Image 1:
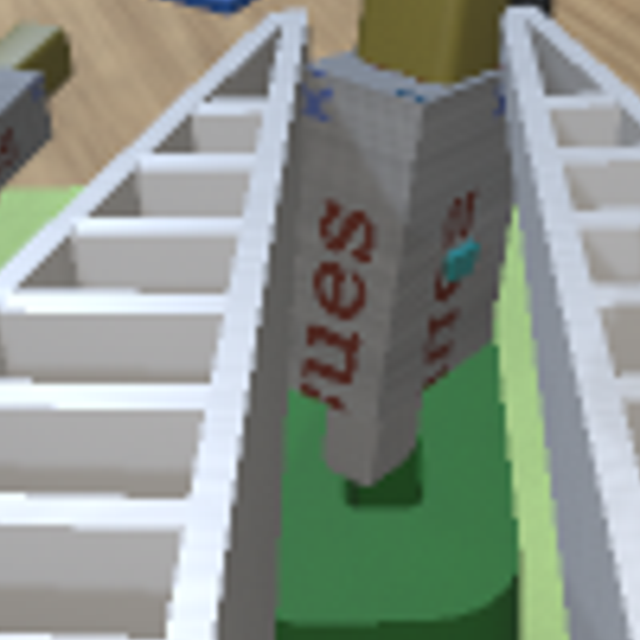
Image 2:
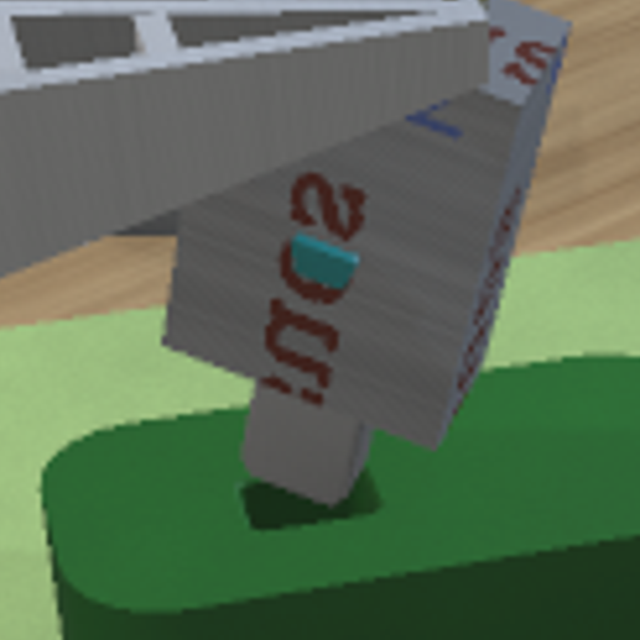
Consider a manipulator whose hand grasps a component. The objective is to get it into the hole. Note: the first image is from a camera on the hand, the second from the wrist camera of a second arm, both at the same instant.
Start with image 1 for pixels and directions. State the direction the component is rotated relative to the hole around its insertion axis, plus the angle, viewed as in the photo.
clockwise, 32°
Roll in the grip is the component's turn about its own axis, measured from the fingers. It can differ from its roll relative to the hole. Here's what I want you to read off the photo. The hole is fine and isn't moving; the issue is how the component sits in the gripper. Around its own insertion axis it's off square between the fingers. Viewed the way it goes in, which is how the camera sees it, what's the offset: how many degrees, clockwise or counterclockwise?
31 degrees clockwise
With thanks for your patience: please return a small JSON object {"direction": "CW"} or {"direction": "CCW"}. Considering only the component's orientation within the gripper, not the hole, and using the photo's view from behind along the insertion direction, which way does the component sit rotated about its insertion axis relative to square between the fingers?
{"direction": "CW"}
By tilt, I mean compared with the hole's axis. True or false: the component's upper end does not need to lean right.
true
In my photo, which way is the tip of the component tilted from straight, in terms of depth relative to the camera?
Toward the camera
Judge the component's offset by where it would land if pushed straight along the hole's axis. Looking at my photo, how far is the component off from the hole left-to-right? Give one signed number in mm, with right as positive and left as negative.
-1.8 mm
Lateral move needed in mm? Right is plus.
1.8 mm
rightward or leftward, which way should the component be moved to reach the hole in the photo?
rightward
